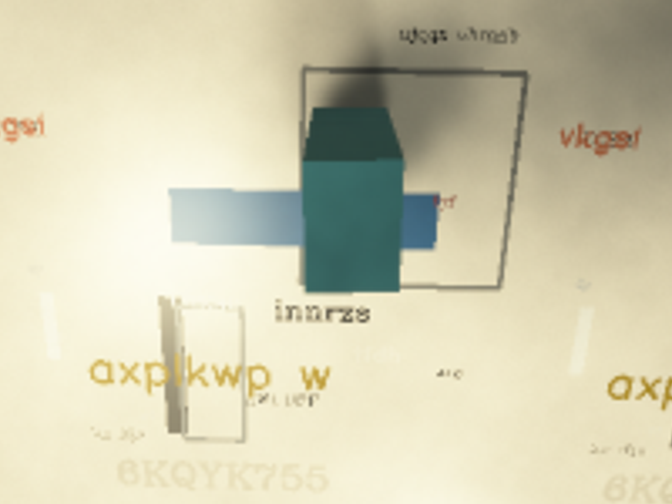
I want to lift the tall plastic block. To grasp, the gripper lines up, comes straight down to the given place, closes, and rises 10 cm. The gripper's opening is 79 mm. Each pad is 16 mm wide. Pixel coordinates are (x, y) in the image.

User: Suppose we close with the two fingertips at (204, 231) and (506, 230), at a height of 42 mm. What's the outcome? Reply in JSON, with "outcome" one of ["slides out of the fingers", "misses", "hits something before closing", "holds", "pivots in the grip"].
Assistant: {"outcome": "holds"}
